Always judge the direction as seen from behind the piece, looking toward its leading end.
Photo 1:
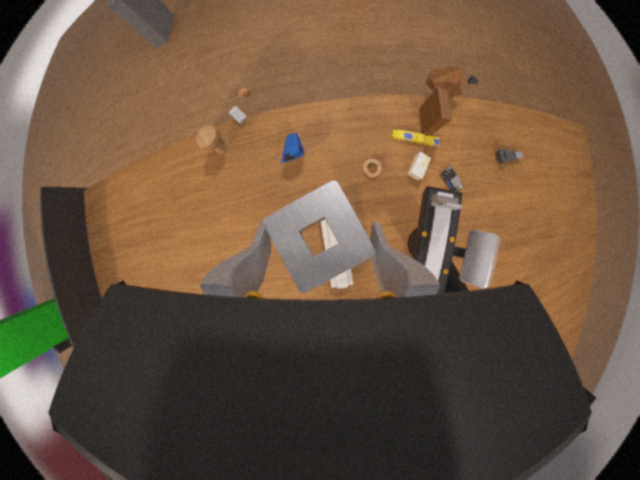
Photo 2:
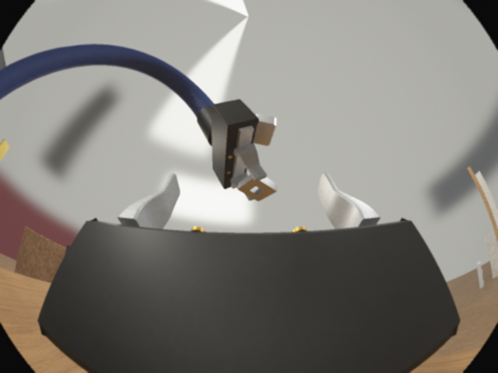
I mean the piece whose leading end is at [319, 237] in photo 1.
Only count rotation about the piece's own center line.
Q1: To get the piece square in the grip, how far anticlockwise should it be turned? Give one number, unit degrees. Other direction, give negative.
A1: -28

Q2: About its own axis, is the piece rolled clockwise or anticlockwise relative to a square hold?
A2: anticlockwise
